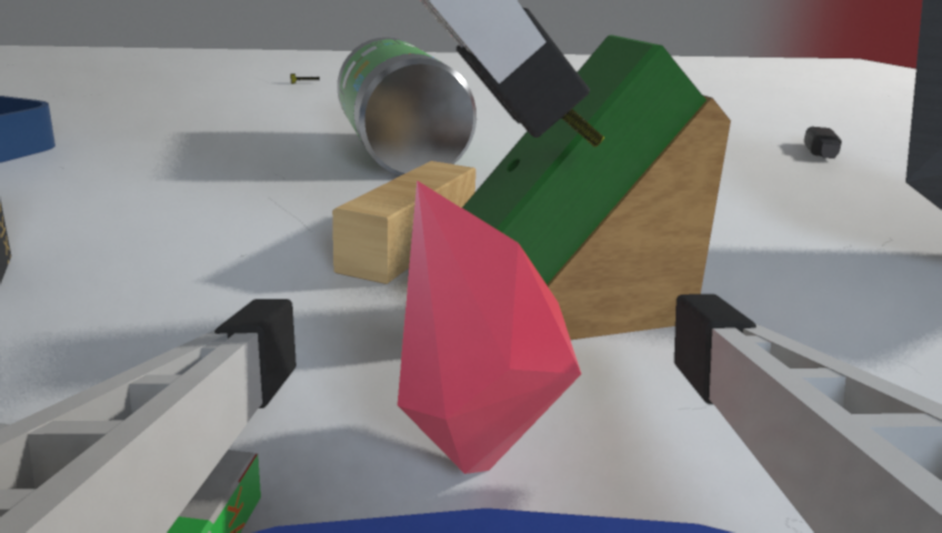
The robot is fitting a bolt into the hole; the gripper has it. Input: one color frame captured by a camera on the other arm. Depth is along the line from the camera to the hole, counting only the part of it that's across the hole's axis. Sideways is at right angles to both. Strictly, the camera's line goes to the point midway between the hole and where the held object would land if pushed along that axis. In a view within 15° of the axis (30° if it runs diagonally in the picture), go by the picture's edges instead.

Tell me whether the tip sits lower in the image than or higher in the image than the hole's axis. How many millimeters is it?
Higher, 16 mm
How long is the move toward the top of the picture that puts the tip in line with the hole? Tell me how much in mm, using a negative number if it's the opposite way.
-16
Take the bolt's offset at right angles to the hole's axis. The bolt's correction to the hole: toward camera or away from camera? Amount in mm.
Away from camera, 26 mm.
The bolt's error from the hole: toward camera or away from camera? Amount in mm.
Toward camera, 26 mm.
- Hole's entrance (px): (513,164)
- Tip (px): (598,141)
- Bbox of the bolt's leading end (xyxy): [593, 135, 604, 147]
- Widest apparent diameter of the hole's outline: 16 px
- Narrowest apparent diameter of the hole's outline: 7 px
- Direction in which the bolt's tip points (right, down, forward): [0.76, 0.57, 0.33]
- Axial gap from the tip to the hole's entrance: 3 mm
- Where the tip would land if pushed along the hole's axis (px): (606,150)
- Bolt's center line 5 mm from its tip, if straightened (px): (583,126)
